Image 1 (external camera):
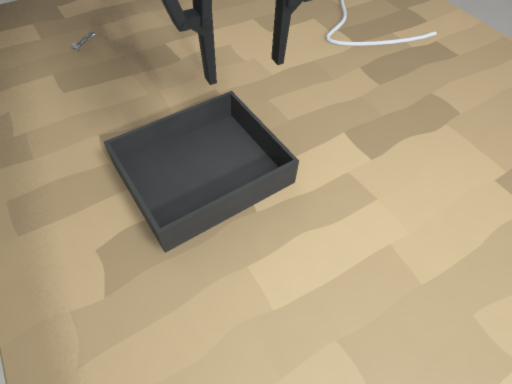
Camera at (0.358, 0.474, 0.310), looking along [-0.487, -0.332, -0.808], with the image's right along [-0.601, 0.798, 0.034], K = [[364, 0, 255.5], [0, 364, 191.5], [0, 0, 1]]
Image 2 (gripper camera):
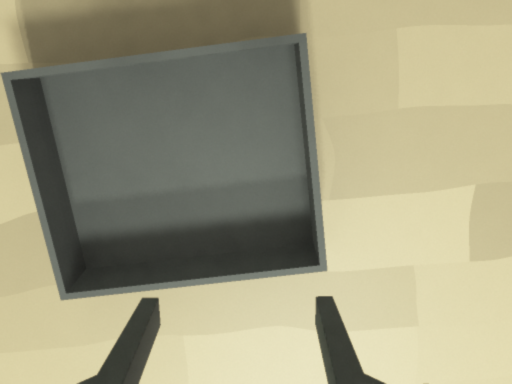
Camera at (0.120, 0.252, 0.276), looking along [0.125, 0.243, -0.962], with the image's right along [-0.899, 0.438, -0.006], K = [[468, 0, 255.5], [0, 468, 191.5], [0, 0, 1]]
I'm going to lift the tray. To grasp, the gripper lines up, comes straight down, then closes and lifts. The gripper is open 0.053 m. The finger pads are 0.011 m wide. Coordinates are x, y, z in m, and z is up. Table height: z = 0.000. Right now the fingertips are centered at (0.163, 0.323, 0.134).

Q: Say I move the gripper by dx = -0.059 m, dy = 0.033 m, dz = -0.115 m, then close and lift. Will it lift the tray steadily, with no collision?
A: No.

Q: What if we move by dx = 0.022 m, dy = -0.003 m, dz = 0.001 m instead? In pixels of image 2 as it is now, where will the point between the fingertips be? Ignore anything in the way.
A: (174, 330)

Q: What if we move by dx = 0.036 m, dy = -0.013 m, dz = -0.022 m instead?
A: (142, 292)
